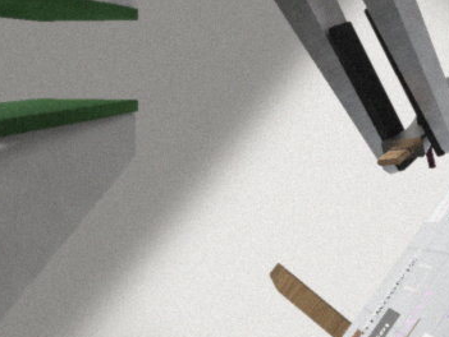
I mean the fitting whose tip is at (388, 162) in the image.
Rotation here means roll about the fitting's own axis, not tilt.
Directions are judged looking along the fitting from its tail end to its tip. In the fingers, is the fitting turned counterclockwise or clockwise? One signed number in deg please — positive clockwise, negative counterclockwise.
-15

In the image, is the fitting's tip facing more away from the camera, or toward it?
Toward

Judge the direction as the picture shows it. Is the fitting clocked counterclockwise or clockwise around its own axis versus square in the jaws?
Clockwise
